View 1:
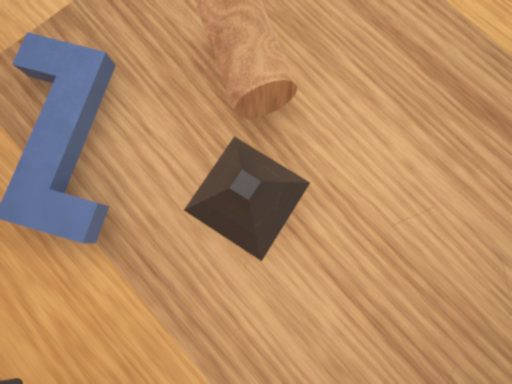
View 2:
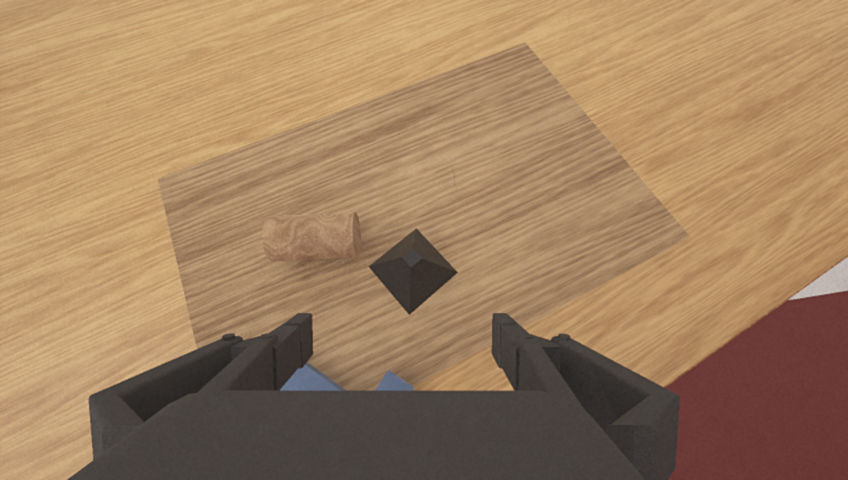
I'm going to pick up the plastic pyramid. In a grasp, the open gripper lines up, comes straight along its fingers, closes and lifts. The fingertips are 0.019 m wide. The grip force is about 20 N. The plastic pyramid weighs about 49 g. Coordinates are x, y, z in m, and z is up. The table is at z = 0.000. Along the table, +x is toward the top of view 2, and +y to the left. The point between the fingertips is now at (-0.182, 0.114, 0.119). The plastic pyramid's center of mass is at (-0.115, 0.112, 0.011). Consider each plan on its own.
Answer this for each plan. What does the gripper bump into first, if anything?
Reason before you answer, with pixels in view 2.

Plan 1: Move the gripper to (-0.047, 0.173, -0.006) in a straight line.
Path of the gripper's tip: (402, 334) to (354, 207)
Height above the table: 0.119 m to -0.006 m
After 0.124 m, a finger hits the wooden rod at (301, 240).
Answer: The wooden rod

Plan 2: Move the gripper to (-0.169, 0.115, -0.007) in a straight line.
Path of the gripper's tip: (402, 334) to (409, 328)
Height above the table: 0.119 m to -0.007 m
After 0.115 m, a finger hits the table at (470, 341).
Answer: The table
